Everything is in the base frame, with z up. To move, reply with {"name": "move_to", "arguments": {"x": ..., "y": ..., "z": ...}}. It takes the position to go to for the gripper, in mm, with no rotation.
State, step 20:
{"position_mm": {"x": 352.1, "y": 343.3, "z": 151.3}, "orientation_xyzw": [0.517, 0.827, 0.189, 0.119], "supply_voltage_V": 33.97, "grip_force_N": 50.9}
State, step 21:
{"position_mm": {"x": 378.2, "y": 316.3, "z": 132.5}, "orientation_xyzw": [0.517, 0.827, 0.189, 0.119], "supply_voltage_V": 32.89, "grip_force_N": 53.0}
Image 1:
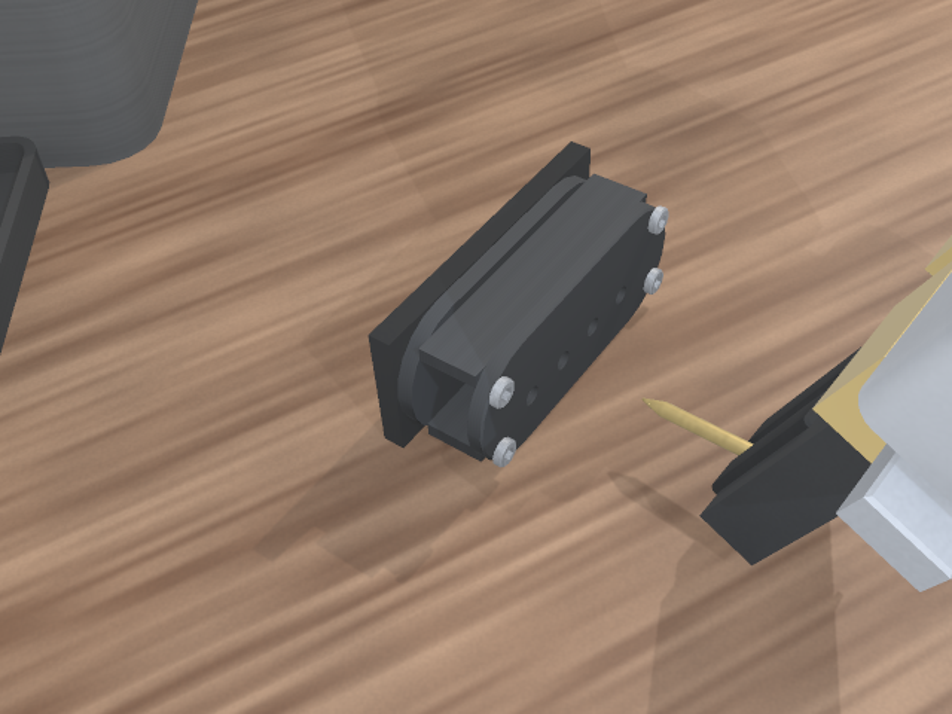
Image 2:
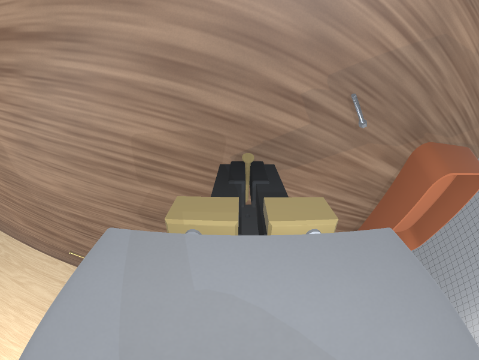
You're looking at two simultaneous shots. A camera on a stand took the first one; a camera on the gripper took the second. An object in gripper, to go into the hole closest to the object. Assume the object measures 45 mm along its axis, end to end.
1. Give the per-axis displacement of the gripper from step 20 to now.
{"x": 26.1, "y": -27.0, "z": -18.8}
